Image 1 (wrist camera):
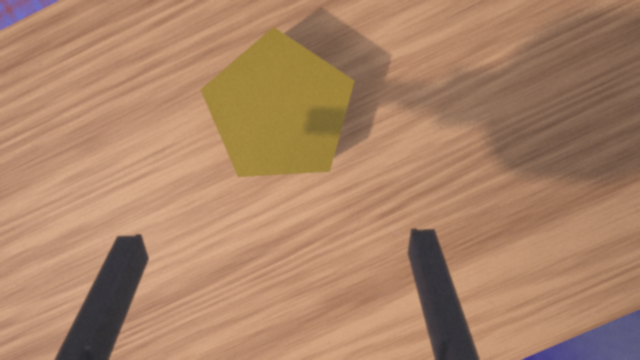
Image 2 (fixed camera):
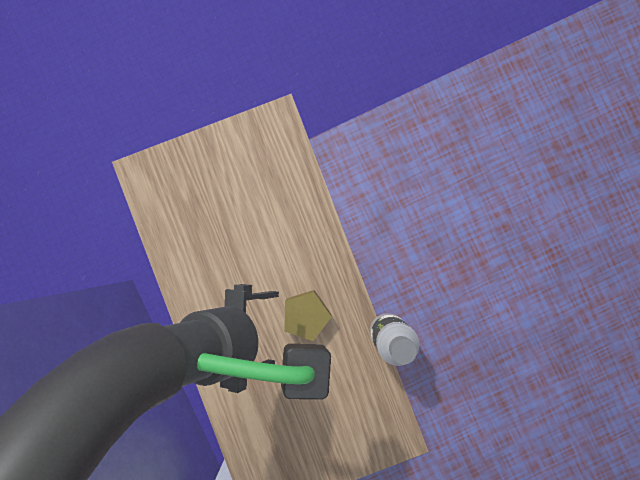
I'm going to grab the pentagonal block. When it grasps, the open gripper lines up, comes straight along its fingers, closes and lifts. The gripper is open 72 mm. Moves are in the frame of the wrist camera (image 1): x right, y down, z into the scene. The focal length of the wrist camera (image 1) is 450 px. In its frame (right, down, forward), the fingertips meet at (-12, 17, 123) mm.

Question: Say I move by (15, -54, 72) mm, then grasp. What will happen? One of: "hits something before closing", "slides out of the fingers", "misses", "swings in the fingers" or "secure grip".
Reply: hits something before closing

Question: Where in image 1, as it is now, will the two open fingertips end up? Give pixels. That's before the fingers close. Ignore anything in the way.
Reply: (244, 96) and (410, 93)

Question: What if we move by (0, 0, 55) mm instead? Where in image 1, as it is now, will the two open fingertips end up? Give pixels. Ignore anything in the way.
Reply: (199, 225) and (381, 221)

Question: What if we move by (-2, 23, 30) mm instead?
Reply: (174, 300) and (385, 295)

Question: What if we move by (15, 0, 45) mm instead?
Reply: (231, 228) and (423, 224)
